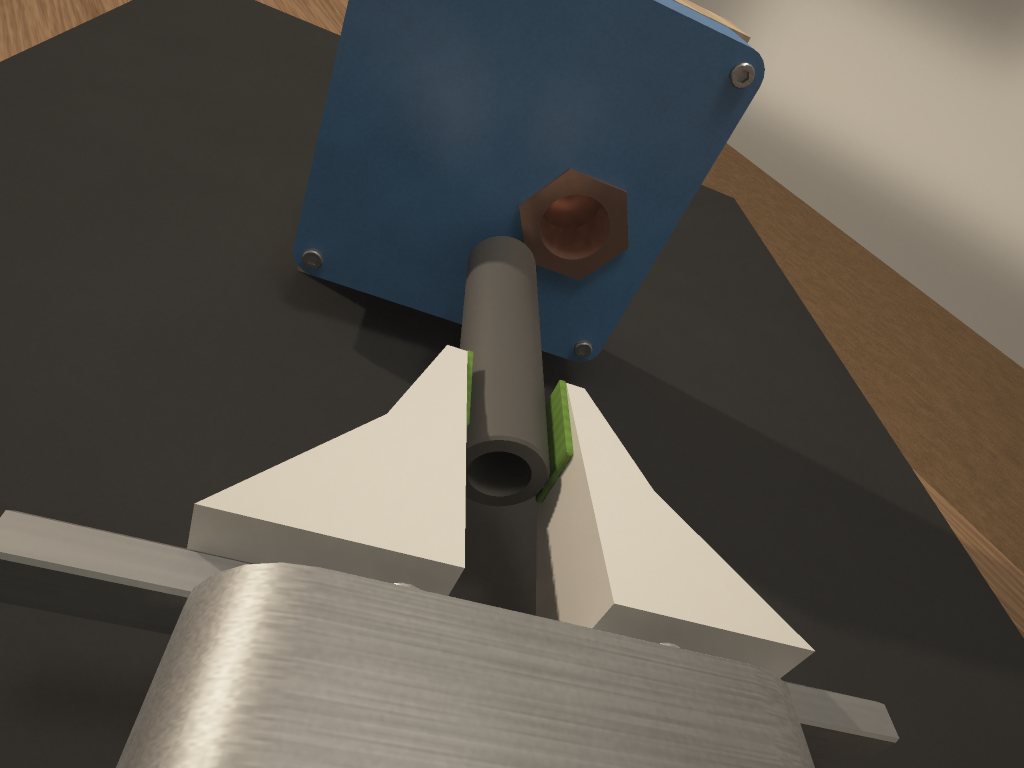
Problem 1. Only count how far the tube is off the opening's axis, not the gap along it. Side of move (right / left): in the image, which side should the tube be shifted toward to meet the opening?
Right
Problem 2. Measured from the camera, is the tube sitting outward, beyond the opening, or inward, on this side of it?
Outward
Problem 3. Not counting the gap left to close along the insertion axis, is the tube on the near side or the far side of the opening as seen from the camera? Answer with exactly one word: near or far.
far
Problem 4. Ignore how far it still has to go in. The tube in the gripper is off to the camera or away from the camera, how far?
Away from the camera, 7 mm.
